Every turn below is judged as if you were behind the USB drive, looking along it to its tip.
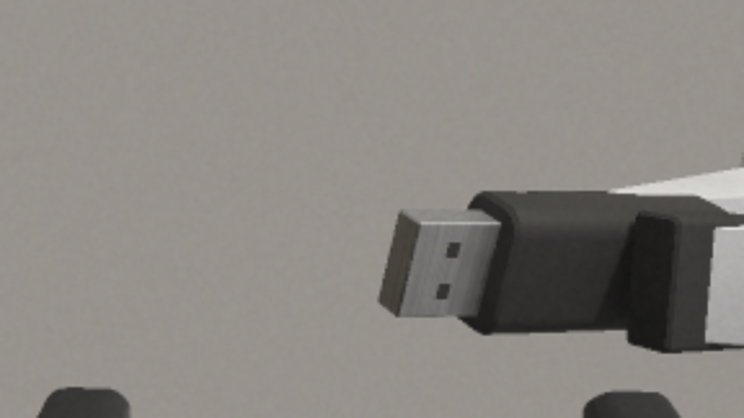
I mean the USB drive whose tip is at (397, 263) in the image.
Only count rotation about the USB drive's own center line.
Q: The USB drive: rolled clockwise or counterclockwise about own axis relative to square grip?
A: counterclockwise
